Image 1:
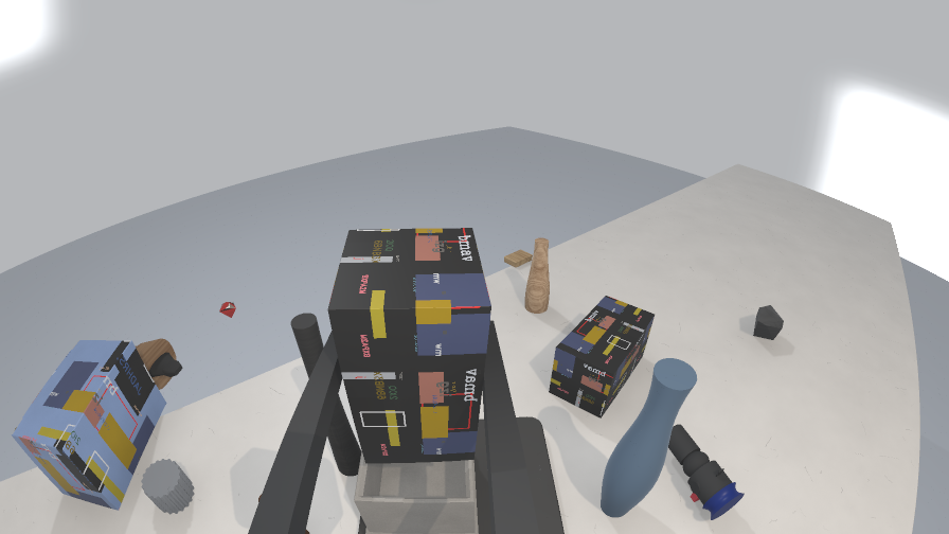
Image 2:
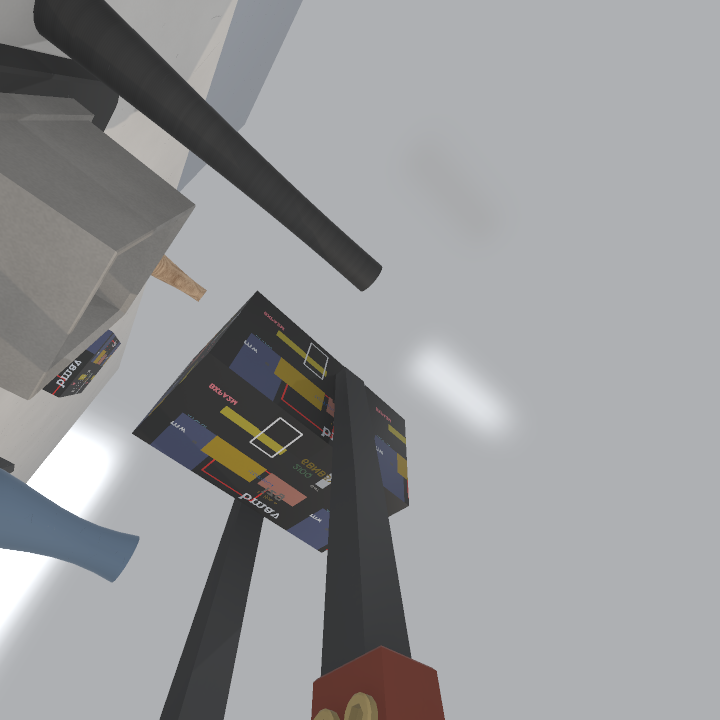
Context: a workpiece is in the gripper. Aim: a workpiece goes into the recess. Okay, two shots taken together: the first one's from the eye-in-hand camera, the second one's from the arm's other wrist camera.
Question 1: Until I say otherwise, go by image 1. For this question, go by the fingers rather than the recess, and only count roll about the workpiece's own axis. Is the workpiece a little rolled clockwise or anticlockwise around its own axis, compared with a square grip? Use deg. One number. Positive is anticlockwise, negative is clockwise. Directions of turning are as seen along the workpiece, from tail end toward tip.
5
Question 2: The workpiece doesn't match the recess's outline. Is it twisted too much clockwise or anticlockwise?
anticlockwise
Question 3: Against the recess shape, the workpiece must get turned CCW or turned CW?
CW
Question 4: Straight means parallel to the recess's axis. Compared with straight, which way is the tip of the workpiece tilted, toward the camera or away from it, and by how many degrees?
Away from the camera, 5°
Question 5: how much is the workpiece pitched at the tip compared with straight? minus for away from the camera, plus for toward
-5°
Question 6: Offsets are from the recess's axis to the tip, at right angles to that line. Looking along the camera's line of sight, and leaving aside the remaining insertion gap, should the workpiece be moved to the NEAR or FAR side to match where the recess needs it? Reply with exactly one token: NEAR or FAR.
FAR
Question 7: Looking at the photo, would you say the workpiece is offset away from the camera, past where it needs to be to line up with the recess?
No
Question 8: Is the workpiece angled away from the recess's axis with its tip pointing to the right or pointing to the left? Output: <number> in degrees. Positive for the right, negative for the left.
-3
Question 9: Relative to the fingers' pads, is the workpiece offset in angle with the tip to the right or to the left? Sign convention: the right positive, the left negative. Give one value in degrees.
-2
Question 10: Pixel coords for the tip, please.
(417, 419)
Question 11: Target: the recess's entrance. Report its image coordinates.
(415, 454)
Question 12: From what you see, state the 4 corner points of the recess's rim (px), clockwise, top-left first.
(374, 417), (463, 417), (466, 494), (362, 493)
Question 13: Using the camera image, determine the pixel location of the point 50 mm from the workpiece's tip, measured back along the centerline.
(413, 346)
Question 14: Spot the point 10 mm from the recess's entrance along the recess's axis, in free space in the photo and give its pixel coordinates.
(413, 443)
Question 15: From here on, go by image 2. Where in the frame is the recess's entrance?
(122, 292)
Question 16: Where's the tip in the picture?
(199, 356)
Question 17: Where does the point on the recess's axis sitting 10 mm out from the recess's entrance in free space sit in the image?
(150, 310)
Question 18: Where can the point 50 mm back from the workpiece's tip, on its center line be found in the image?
(300, 433)
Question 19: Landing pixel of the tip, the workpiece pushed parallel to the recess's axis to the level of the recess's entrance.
(113, 303)
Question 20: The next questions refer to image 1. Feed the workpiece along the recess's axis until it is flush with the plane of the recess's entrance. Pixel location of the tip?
(423, 456)
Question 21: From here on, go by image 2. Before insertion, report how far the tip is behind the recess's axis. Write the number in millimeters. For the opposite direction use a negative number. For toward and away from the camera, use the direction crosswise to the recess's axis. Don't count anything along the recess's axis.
1.2
